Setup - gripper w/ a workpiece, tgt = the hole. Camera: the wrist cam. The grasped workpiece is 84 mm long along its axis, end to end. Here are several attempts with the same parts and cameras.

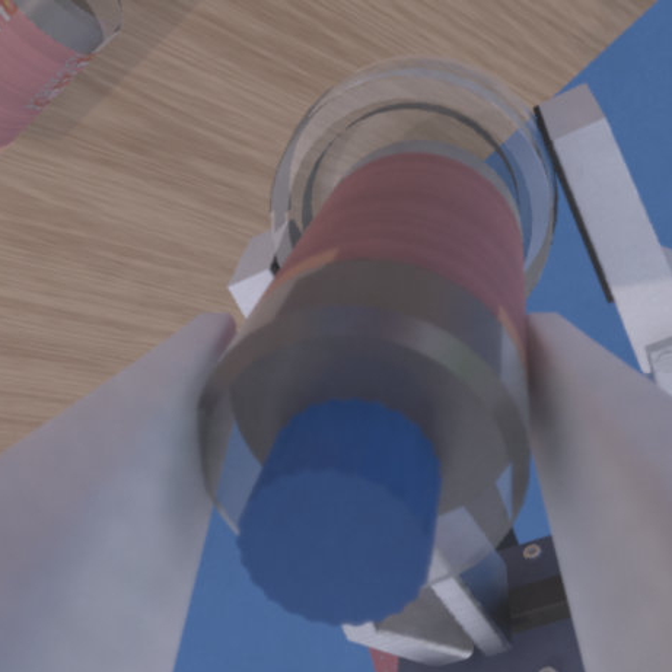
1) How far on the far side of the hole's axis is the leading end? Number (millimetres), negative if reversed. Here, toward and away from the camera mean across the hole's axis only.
0.8
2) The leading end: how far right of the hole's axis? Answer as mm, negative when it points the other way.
2.9
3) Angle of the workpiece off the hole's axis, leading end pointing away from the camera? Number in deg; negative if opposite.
-3
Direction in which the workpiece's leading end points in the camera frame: [0.13, -0.47, 0.87]

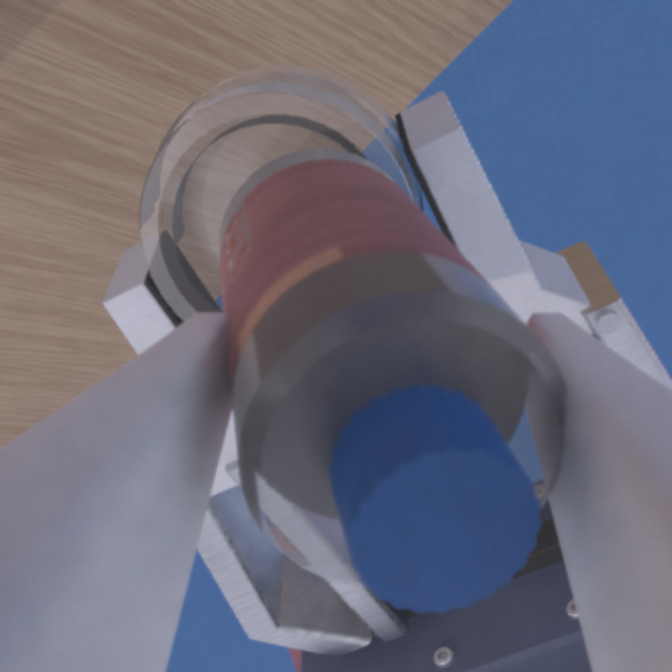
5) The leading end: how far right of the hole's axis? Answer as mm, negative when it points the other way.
7.0
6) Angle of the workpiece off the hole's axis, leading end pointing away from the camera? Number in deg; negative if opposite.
4
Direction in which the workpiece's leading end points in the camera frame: [-0.19, -0.43, 0.88]

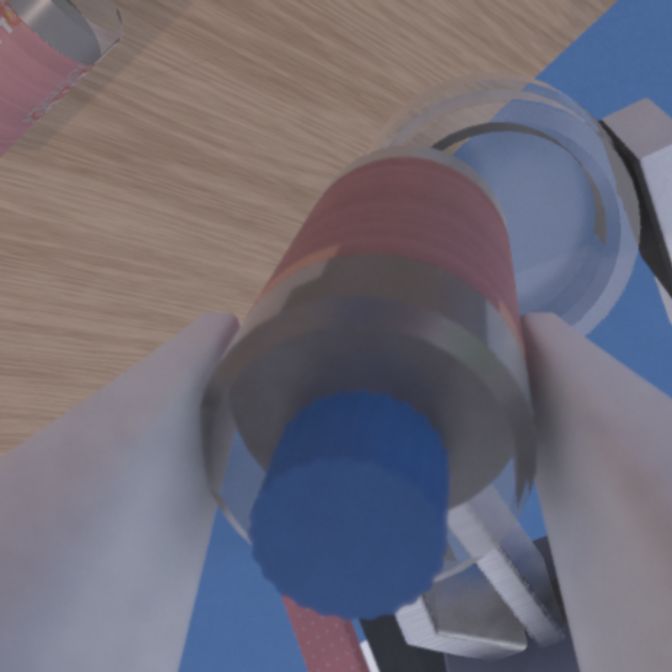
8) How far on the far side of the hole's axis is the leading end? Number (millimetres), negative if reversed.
-5.6
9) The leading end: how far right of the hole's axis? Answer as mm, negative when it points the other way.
-15.1
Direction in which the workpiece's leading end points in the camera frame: [0.09, -0.45, 0.89]

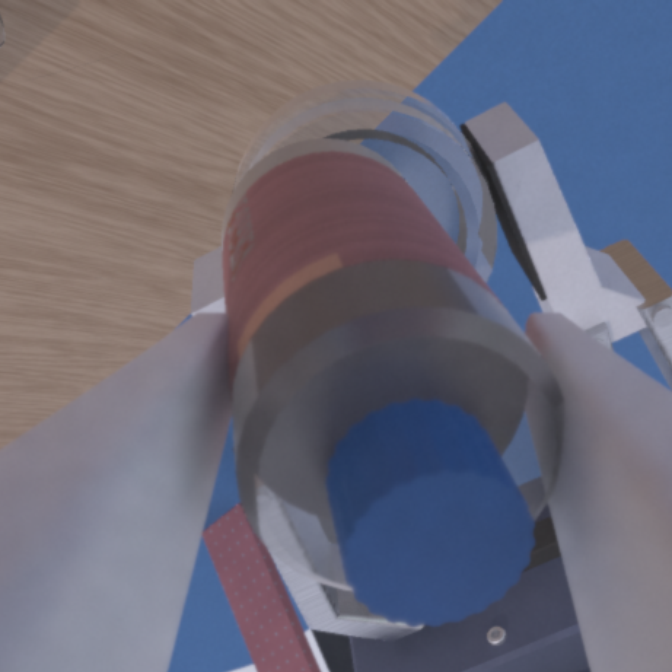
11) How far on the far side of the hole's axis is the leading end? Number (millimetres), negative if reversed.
-6.2
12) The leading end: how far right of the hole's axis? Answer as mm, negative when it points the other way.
-7.5
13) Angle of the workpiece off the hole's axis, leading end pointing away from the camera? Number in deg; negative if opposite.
-2
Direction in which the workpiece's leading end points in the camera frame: [-0.18, -0.47, 0.86]

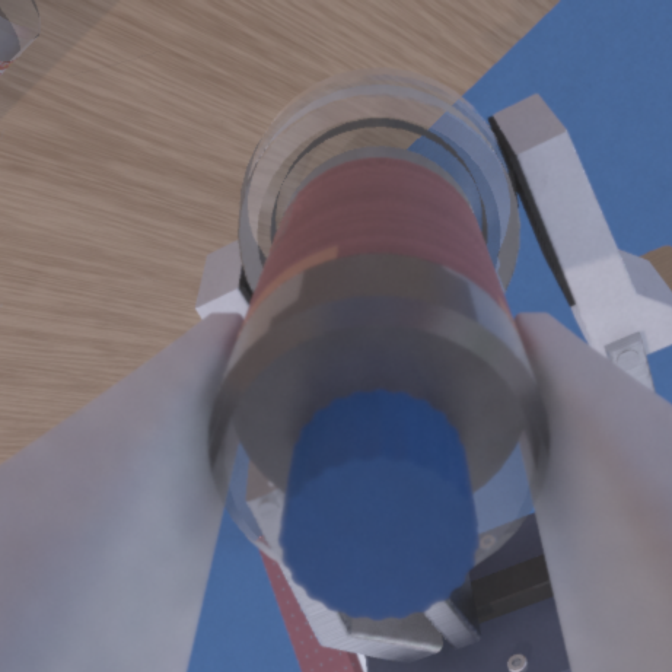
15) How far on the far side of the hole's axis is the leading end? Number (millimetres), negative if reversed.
0.0
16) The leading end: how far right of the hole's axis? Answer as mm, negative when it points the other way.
0.0
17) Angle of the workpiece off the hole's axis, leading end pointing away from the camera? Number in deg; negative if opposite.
0
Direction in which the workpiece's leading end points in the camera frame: [0.00, -0.45, 0.89]

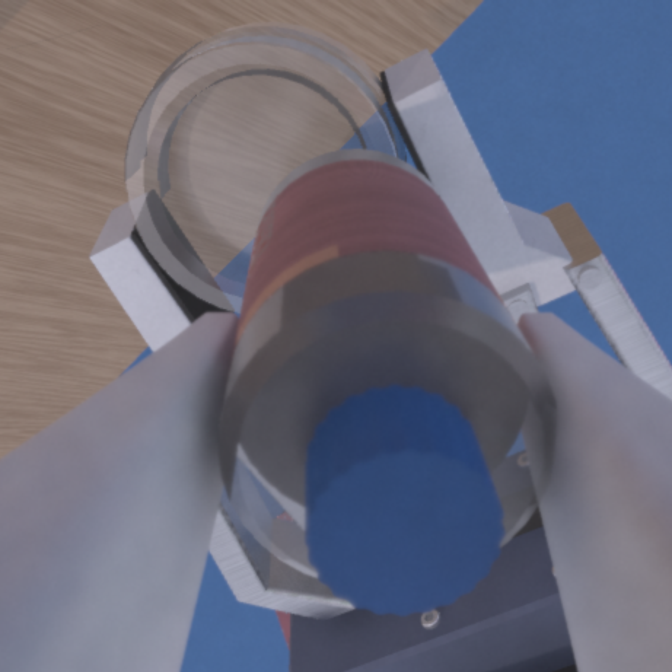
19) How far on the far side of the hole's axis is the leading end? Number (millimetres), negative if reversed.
2.6
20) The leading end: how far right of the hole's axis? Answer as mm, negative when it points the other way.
17.9
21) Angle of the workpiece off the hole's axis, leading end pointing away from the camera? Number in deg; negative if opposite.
2
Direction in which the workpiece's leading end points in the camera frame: [-0.08, -0.44, 0.90]

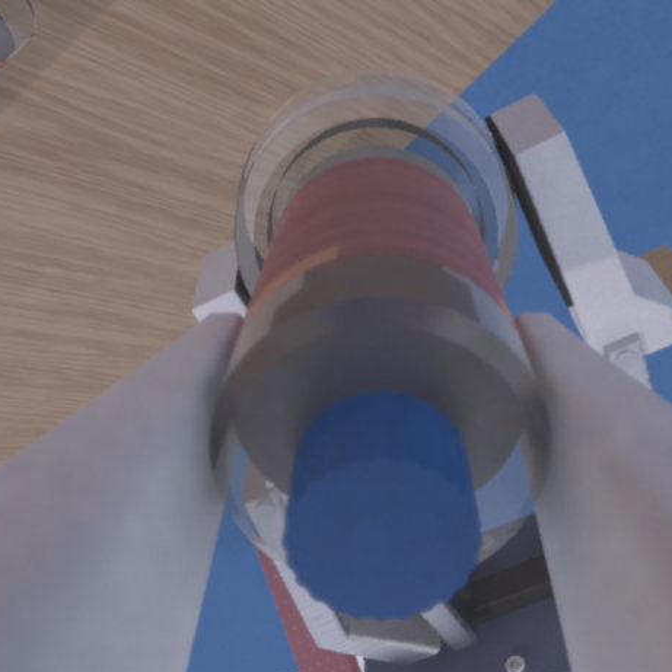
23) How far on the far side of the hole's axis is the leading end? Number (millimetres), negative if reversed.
0.0
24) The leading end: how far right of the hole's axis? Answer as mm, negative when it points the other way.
0.0
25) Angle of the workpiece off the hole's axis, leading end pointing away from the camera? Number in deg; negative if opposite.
0
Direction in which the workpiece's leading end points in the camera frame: [-0.01, -0.45, 0.89]

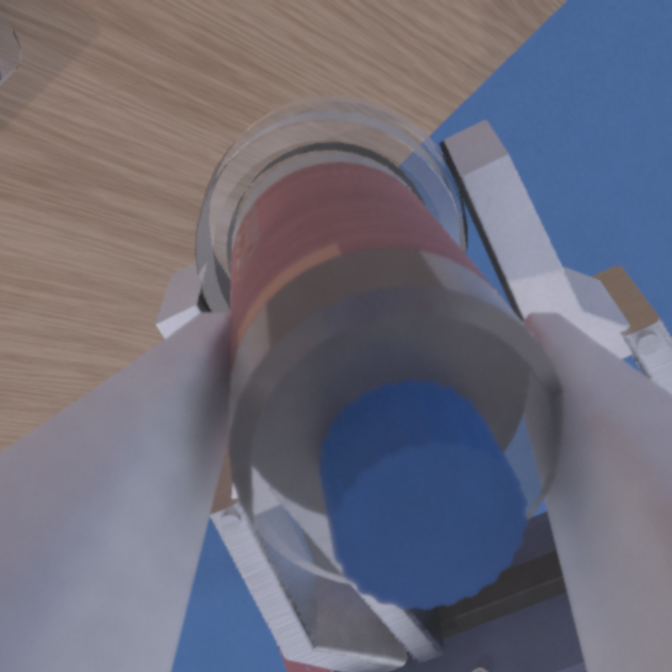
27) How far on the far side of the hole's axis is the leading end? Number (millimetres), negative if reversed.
-3.6
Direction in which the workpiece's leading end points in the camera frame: [-0.15, -0.42, 0.89]
